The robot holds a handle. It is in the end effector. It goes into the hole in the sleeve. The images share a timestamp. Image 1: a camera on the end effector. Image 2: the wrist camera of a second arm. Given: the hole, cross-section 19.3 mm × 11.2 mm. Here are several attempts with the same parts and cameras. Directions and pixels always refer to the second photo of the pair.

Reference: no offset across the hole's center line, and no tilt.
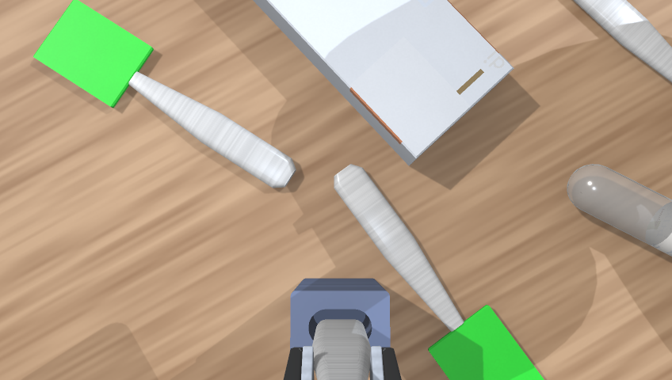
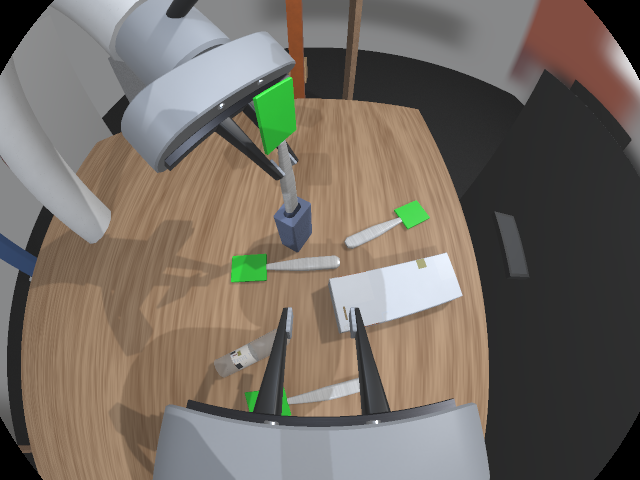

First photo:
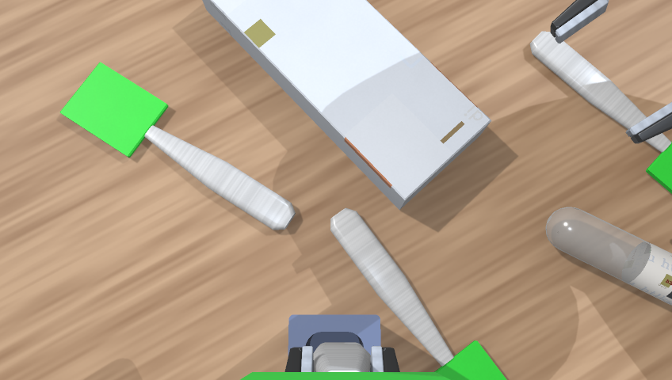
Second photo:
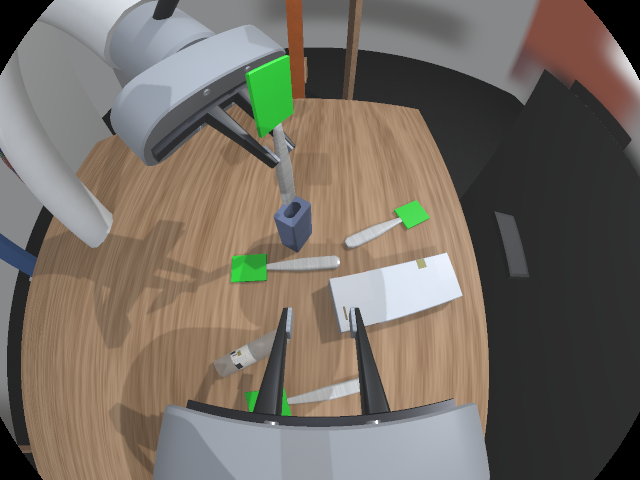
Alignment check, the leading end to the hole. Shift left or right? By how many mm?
Right, 1 mm
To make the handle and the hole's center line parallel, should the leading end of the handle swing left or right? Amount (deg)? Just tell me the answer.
0°
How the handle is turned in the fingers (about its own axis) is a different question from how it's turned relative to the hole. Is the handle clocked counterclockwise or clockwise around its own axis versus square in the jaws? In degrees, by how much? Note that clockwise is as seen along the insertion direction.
0°
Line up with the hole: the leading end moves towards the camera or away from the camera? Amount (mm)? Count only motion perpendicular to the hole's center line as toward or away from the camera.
Away, 1 mm
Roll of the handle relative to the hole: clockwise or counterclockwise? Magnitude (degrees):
0°
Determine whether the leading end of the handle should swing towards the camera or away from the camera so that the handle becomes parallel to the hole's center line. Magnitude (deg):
0°
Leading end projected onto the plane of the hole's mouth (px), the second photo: (291, 211)

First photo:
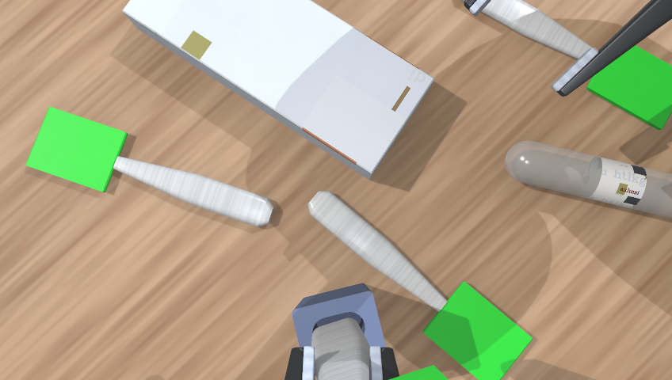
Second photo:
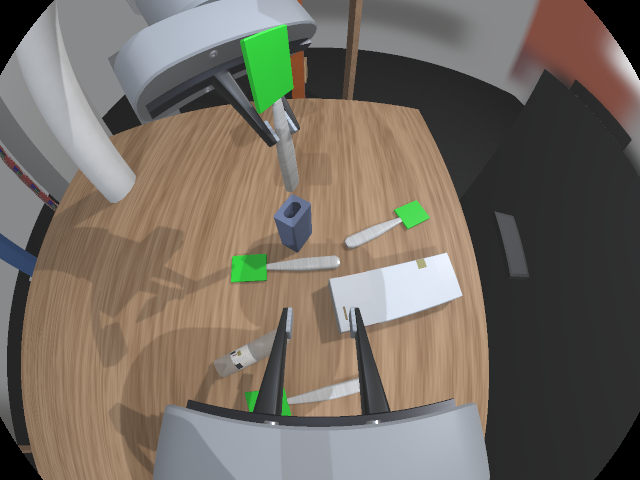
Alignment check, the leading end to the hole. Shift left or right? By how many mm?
Left, 3 mm
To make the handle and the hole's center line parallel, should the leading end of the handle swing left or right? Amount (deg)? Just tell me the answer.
Left, 2°
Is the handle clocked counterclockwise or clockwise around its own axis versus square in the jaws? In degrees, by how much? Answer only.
Counterclockwise, 17°
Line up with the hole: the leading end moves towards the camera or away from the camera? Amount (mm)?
Away, 3 mm
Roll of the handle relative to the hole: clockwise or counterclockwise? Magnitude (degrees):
Counterclockwise, 3°
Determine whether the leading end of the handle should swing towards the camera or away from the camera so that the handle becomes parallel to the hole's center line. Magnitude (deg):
Towards, 1°
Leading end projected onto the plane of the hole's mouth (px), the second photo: (296, 211)

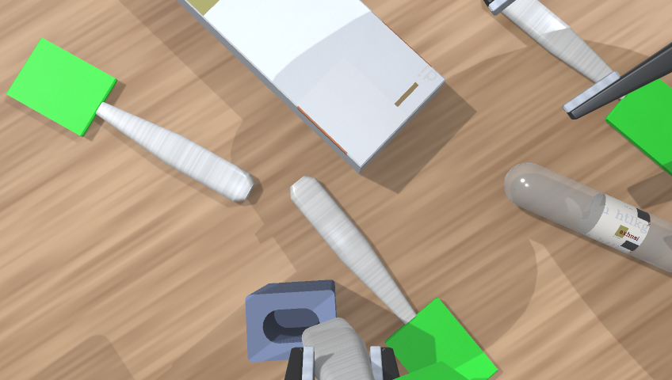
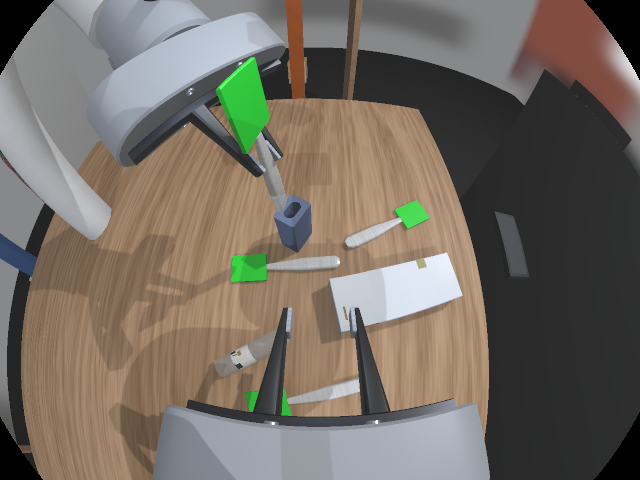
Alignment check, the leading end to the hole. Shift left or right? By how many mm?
Right, 8 mm
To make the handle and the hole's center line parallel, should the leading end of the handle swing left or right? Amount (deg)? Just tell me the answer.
Left, 4°
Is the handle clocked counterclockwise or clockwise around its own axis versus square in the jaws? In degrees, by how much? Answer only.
Counterclockwise, 19°
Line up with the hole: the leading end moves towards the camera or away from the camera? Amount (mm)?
Away, 9 mm
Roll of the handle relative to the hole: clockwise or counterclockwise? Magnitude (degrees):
Counterclockwise, 16°
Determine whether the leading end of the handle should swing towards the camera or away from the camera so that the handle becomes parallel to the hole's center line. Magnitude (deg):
Towards, 4°
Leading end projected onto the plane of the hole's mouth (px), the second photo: (285, 219)

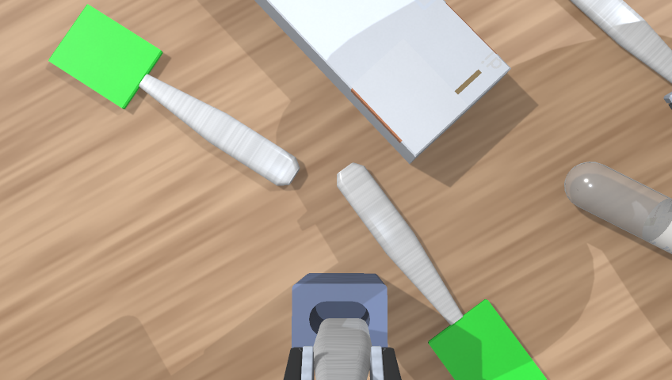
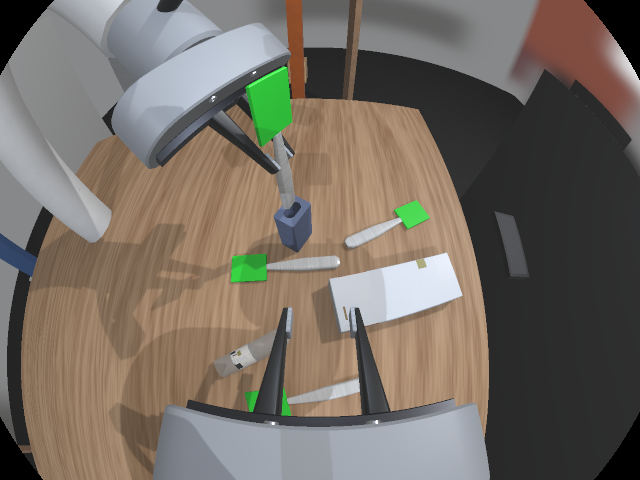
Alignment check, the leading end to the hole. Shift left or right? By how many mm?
Right, 2 mm
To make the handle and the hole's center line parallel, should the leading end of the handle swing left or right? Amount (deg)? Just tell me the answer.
0°
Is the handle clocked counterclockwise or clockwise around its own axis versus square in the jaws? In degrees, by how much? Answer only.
0°
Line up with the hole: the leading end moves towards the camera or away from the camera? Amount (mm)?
0 mm
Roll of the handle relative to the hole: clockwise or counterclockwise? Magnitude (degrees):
0°
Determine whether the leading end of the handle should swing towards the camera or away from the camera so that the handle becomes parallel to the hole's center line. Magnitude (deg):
0°
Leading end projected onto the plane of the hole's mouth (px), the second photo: (290, 210)
